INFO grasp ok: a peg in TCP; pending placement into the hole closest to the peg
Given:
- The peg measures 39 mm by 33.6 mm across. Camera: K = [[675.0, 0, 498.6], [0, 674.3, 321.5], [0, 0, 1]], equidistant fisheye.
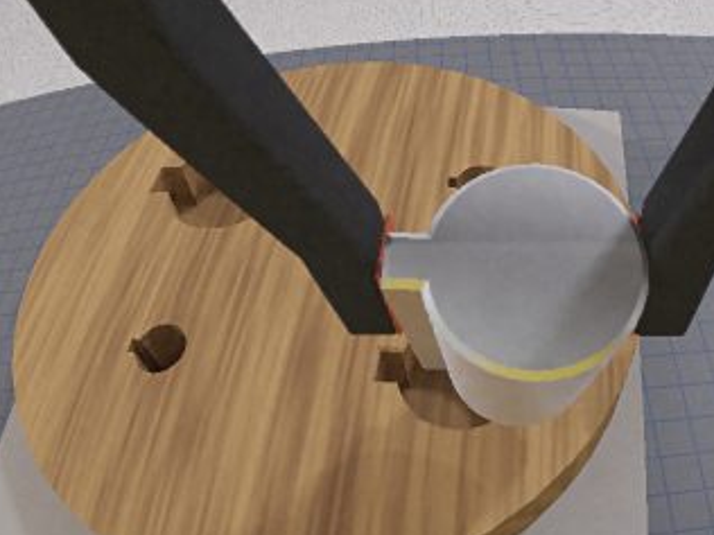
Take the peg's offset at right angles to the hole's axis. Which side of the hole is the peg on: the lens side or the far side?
the lens side
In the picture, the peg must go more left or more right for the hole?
More left
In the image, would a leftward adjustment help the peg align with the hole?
Yes
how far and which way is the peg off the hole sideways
14.6 mm right
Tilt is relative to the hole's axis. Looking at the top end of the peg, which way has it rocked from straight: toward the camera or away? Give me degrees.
Toward the camera, 20.1°
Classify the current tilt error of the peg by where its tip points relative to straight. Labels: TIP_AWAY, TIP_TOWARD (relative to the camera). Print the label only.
TIP_AWAY
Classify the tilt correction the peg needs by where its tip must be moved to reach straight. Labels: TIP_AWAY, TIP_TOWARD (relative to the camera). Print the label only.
TIP_TOWARD
